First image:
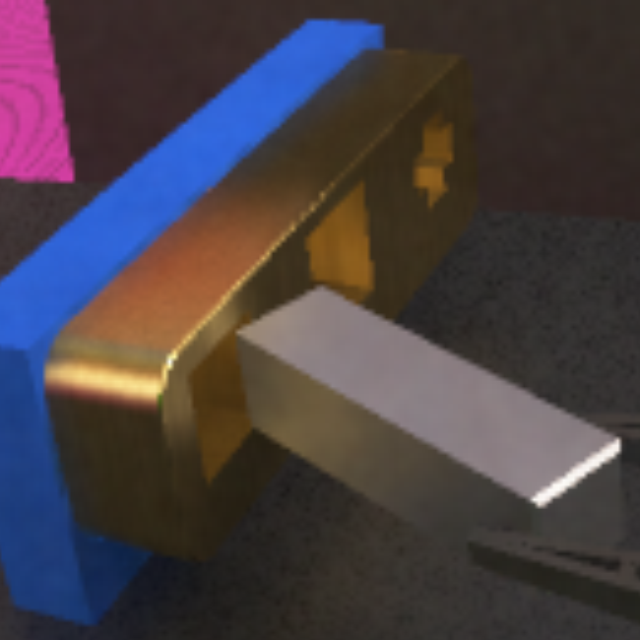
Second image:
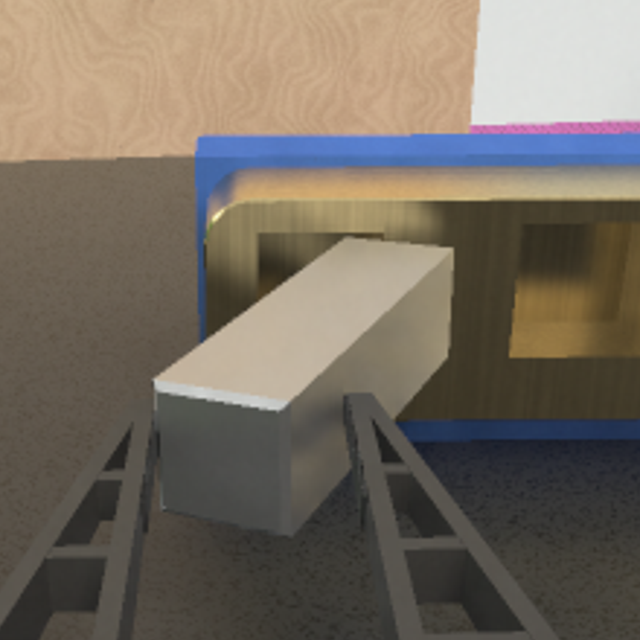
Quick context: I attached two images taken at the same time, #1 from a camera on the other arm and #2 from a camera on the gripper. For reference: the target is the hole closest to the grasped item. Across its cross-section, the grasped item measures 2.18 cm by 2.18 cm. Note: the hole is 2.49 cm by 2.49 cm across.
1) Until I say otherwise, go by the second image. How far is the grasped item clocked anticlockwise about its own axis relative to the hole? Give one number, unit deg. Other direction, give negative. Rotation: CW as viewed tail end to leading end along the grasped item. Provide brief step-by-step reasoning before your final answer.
Across its leading end, its midline runs from (353, 289) to (447, 300)
Matched to the hole, that would run from (353, 288) to (446, 301)
So it's rolled about 1° anticlockwise
So: 1

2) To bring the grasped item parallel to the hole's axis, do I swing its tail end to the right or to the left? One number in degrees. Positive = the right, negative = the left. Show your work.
Leading end at (399, 295)
50 mm back along its center line: (302, 385)
If it were straight, that would be at (434, 396)
The difference has a component of 125.1 px to the left
At about 6.13 px/mm, that's 125.1 / 6.13 = 20.4 mm
Its tail end leans asin(20.4 / 50) = 24° that way, so its leading end points to the right
So: 24
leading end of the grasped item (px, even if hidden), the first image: (282, 353)
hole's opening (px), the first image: (227, 396)
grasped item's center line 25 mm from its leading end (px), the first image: (363, 400)
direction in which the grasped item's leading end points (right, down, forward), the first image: [-0.75, -0.34, 0.57]
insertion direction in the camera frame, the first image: [-0.96, -0.14, 0.24]
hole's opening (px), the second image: (319, 293)
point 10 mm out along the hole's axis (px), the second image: (322, 310)
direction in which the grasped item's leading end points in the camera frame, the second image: [0.42, -0.43, 0.80]
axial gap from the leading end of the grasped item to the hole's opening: 4.4 mm
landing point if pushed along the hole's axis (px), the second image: (396, 287)
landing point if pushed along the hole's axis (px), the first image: (262, 350)

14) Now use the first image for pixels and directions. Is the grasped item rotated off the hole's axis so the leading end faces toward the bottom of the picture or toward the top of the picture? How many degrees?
up, 15°

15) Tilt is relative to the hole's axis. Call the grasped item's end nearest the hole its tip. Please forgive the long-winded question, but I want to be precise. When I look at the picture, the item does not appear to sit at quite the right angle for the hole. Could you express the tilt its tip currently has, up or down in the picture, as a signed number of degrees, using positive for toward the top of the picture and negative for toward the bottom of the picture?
+15°
